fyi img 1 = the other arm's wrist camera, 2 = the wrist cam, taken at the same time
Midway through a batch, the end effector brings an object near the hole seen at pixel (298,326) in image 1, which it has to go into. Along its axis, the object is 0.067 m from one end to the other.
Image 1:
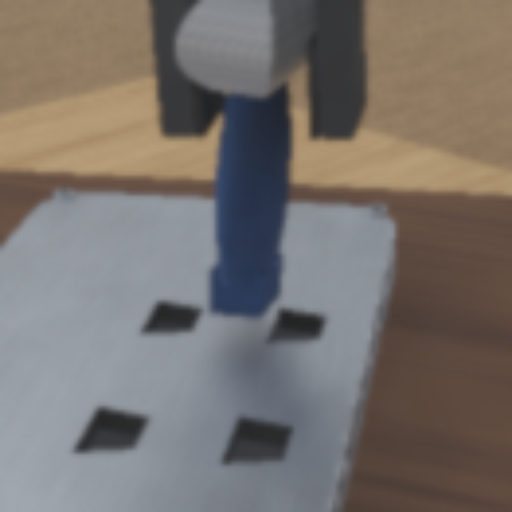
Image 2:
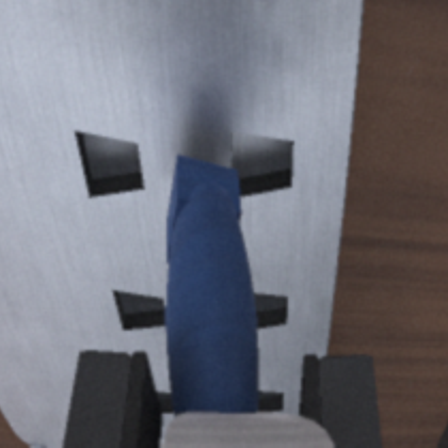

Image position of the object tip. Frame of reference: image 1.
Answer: (247, 303)
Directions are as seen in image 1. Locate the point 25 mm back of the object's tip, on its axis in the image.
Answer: (253, 191)
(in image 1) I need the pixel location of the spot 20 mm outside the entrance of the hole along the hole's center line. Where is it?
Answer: (298, 237)
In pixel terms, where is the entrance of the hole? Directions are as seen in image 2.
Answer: (262, 165)
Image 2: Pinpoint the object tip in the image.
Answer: (201, 189)
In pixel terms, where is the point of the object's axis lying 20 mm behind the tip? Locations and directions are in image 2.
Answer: (207, 282)
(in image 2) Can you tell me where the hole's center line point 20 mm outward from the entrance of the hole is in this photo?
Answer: (266, 254)
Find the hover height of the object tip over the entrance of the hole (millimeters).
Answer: 4.9
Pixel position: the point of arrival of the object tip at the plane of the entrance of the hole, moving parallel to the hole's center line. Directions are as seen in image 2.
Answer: (202, 169)
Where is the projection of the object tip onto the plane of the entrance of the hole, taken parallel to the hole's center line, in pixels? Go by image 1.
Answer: (247, 324)
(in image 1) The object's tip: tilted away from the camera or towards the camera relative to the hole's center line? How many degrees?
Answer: 1 deg away
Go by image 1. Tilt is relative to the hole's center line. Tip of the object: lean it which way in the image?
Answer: Right
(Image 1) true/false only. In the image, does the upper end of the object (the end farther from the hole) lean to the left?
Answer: false
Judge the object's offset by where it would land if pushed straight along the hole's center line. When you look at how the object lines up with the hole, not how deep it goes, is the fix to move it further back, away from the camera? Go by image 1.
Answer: No
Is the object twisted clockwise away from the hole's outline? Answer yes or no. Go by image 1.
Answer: Yes
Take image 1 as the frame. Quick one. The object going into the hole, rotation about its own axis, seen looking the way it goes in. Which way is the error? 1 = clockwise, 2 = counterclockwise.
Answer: 1
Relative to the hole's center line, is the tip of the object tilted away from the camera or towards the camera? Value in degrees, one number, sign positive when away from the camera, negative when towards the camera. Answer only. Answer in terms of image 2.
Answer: 0
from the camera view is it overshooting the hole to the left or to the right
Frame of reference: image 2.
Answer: to the left
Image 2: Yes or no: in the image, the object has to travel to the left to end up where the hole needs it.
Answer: No
